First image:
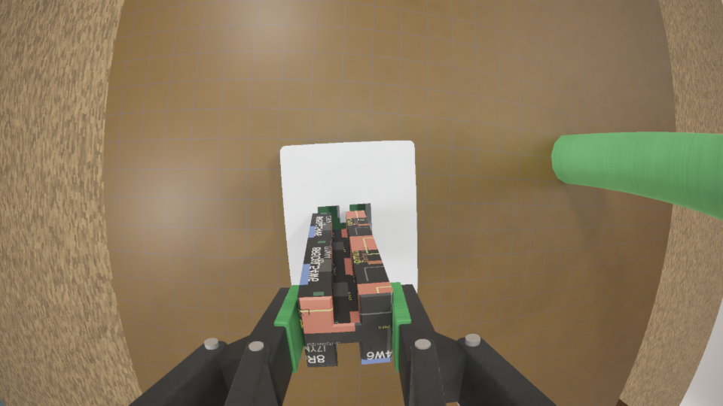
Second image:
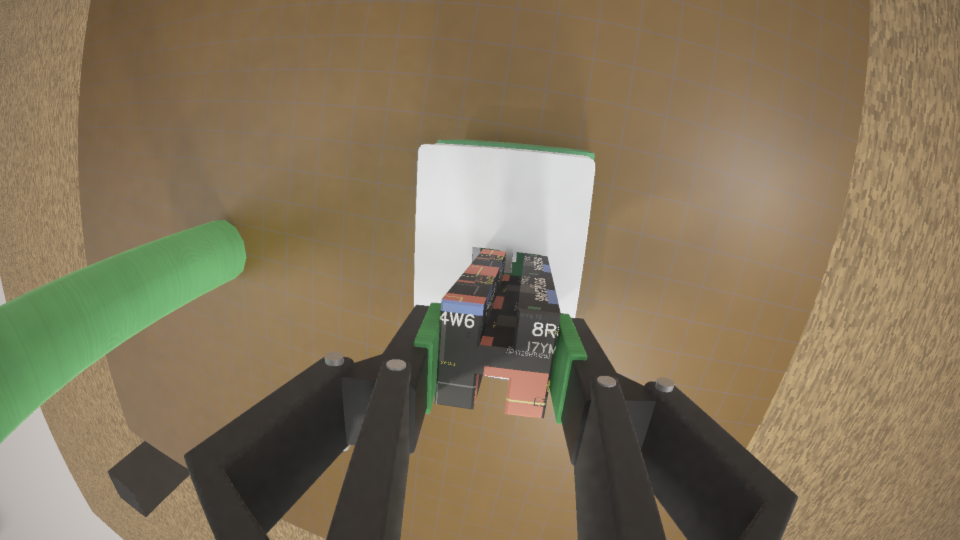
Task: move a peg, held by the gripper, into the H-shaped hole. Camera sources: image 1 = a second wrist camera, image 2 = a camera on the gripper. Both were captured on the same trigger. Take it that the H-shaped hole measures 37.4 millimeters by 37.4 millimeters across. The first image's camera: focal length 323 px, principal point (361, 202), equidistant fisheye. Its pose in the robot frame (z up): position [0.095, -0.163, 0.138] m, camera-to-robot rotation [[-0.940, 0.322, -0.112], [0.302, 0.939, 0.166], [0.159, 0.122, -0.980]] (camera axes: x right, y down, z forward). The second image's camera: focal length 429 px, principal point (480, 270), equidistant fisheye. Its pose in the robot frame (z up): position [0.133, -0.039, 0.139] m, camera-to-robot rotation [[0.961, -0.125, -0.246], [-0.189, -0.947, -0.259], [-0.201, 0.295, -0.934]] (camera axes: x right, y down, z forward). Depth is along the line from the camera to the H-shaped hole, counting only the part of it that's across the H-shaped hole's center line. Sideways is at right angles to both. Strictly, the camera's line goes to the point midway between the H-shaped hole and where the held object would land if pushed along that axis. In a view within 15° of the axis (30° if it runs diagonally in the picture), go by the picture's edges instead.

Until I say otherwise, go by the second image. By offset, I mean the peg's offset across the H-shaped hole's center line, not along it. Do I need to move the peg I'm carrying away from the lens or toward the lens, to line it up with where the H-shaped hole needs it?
I need to move it away from the lens.

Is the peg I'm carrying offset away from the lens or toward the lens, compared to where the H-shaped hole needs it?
It's offset toward the lens.

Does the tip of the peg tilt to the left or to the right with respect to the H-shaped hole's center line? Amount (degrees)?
2° left

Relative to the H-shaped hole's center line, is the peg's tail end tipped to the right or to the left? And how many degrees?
2° right

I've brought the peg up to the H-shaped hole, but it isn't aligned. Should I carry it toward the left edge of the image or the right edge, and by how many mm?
The left edge, 4 mm

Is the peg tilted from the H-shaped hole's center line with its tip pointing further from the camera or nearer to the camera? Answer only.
Further

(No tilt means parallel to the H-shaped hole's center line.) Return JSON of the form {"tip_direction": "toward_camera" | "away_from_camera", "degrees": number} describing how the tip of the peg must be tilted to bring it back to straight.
{"tip_direction": "toward_camera", "degrees": 8}
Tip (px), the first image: (339, 235)
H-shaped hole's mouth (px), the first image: (345, 231)
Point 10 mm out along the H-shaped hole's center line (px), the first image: (347, 234)
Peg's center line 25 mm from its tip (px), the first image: (340, 249)
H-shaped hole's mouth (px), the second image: (503, 283)
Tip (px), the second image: (511, 283)
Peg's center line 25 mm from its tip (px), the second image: (509, 295)
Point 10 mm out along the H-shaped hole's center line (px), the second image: (500, 289)
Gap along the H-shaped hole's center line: 4 mm
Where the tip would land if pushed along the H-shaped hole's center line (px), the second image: (513, 281)
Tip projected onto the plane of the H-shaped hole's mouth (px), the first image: (338, 234)
